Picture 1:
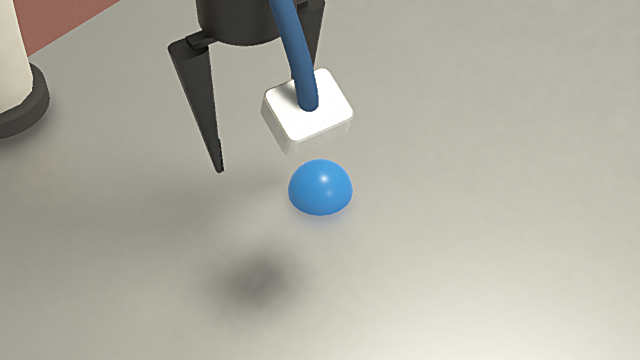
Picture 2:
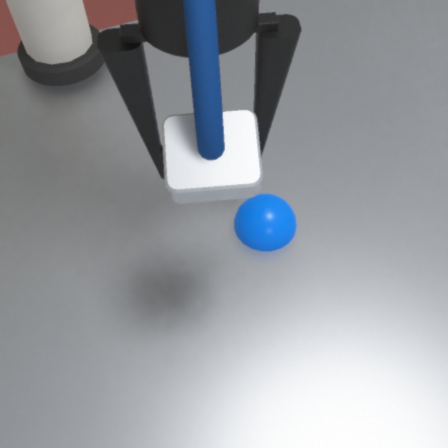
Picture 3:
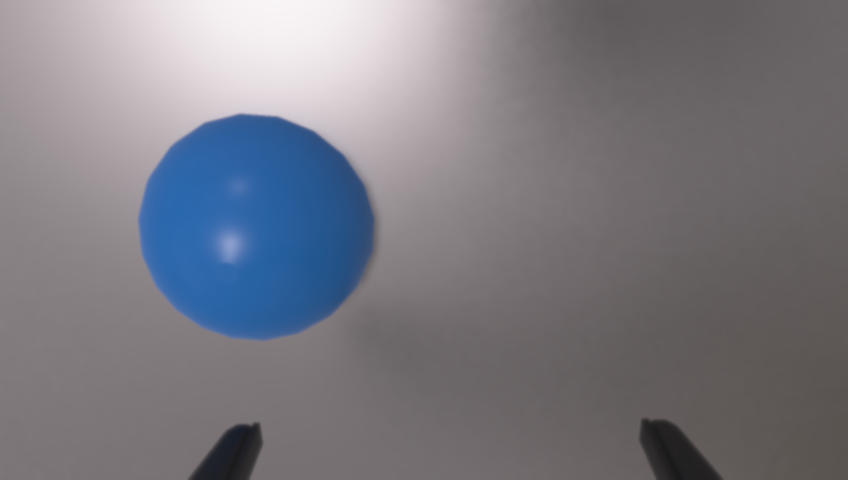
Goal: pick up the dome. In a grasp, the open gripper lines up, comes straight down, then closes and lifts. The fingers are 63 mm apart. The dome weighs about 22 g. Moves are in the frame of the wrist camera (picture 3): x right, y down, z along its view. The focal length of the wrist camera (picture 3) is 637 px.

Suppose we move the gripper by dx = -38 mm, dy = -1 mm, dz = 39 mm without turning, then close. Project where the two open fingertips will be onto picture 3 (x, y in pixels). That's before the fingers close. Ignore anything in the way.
(138, 376) and (412, 372)

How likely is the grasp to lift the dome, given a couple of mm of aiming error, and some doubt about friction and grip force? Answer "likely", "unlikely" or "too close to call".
unlikely
